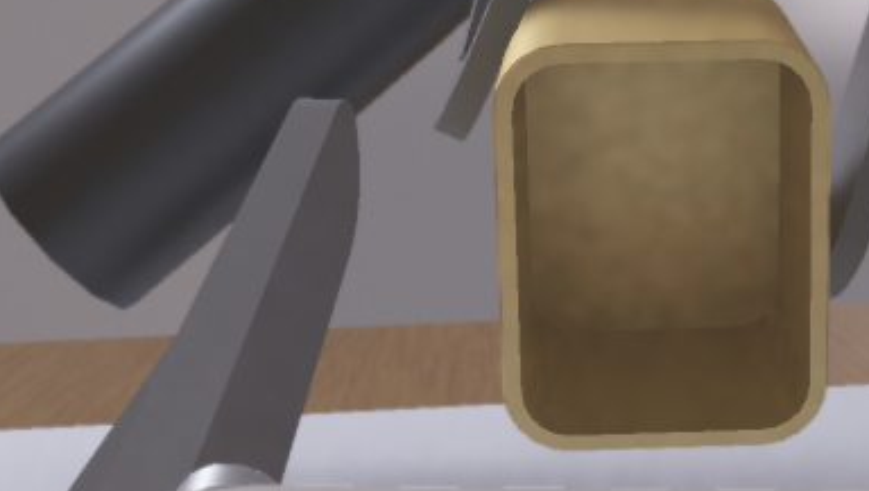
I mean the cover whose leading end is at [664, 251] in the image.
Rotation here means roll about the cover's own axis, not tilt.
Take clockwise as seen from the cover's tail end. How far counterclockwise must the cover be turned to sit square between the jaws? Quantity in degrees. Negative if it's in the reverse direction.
27
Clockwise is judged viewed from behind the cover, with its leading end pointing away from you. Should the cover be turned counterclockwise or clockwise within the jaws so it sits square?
Counterclockwise
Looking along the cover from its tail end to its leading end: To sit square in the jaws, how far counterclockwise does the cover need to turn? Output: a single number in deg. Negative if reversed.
27
